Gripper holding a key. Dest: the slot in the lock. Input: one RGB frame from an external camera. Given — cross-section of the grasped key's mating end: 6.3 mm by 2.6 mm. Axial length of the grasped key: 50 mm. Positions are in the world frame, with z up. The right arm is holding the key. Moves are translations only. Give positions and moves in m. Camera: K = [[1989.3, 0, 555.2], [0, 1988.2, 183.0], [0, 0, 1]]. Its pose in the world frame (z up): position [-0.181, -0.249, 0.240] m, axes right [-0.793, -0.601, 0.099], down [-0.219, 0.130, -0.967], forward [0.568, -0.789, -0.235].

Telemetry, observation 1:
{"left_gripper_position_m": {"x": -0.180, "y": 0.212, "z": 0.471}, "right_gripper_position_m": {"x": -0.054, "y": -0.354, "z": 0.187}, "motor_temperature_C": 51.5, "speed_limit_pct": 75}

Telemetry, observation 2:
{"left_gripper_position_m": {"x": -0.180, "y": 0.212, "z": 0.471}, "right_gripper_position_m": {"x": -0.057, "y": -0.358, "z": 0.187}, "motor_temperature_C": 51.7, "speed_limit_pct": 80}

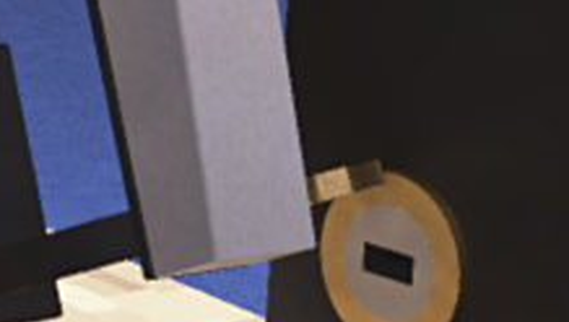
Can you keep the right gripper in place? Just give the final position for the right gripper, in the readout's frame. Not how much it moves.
{"x": -0.057, "y": -0.358, "z": 0.187}

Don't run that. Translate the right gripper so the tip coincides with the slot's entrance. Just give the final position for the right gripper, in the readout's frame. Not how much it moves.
{"x": -0.059, "y": -0.358, "z": 0.178}
